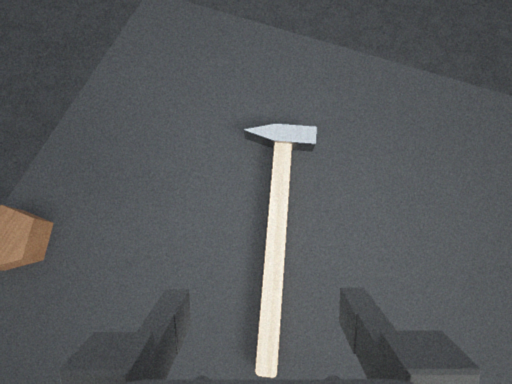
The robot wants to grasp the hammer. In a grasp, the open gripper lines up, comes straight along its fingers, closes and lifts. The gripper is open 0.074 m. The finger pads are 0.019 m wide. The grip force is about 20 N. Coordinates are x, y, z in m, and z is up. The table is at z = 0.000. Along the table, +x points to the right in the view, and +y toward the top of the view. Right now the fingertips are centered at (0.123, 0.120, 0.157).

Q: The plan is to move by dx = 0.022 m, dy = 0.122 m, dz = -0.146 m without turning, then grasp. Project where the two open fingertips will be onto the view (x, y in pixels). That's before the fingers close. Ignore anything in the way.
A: (249, 176) and (313, 174)

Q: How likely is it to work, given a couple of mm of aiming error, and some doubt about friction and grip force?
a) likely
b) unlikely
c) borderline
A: a

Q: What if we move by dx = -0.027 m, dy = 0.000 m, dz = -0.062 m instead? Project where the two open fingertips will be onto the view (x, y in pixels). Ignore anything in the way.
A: (175, 295) and (277, 294)
